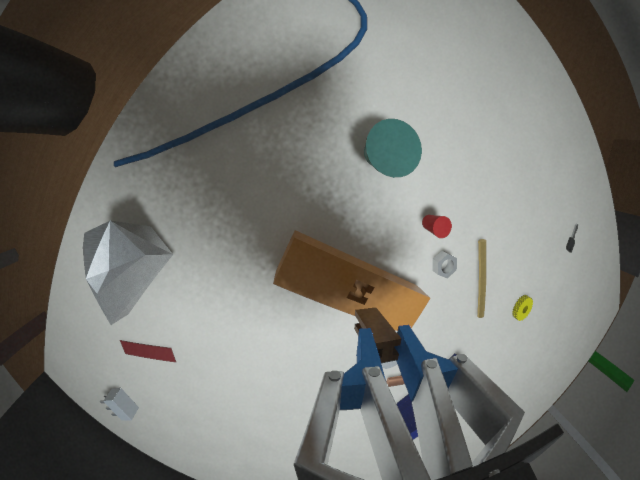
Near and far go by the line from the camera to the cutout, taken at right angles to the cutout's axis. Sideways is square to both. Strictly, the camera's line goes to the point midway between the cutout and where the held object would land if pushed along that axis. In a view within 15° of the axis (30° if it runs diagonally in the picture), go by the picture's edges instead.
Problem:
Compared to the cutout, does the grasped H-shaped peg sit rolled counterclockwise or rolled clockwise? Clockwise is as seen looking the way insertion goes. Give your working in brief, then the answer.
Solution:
Across its tip, its midline runs from (354, 319) to (375, 316)
Matched to the cutout, that would run from (355, 315) to (374, 321)
So it's rolled about 27° counterclockwise
Answer: counterclockwise

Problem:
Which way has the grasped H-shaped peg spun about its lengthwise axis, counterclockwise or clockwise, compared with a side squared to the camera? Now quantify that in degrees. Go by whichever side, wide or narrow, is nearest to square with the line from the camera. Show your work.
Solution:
Across its tip, its midline runs from (354, 319) to (375, 316)
Square to the camera, that would run from (355, 324) to (374, 312)
So it's rolled about 31° clockwise
Answer: 31 degrees clockwise

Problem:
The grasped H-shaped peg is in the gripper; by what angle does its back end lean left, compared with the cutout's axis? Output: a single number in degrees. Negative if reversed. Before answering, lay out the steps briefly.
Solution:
Tip at (365, 318)
30 mm back along its center line: (383, 345)
If it were straight, that would be at (379, 348)
The difference has a component of 4.5 px right
At about 2.0 px/mm, that's 4.5 / 2.0 = 2.2 mm
Its back end leans asin(2.2 / 30) = 4° that way, so its tip points left
Answer: -4

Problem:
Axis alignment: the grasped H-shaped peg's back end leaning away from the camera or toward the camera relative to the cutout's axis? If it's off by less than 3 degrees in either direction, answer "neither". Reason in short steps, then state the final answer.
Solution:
If it were straight, the grasped H-shaped peg would be seen about 35° from end-on
It's seen about 34° from end-on
Its back end leans 35 - 34 = 1° toward the camera, so its tip points away from the camera
Answer: neither
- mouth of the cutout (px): (360, 292)
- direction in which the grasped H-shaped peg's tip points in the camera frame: [-0.15, -0.19, 0.97]
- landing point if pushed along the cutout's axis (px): (355, 298)
